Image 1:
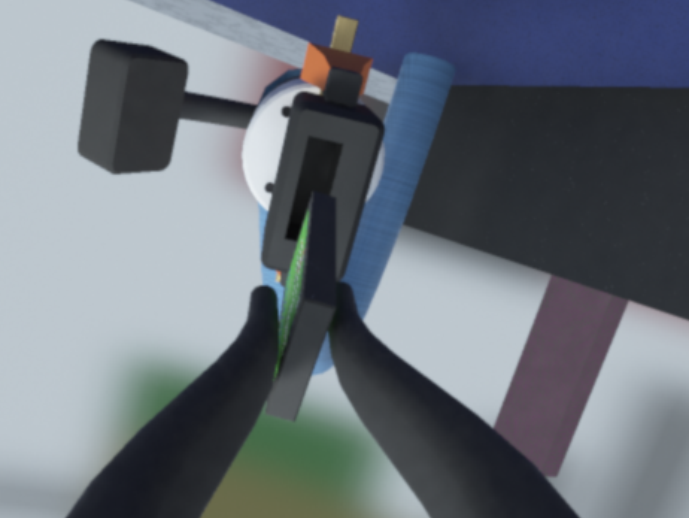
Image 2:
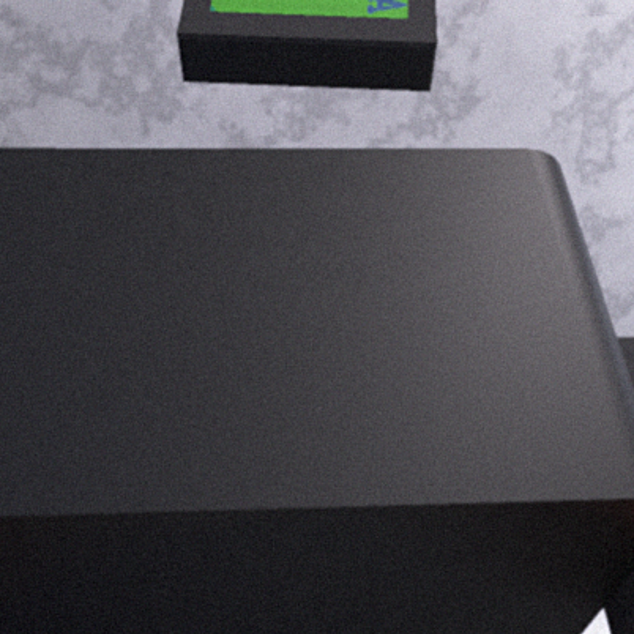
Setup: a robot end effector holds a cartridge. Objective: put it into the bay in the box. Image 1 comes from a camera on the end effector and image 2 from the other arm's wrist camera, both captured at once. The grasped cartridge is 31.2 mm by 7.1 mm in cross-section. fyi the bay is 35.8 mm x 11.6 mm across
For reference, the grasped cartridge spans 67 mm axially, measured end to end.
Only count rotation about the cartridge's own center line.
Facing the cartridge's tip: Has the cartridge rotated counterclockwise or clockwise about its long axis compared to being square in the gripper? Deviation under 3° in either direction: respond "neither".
Counterclockwise
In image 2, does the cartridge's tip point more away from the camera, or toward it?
Toward
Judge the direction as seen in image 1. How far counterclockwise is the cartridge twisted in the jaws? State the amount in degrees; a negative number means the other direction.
-18
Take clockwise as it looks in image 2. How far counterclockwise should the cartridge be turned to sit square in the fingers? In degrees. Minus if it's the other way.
-18
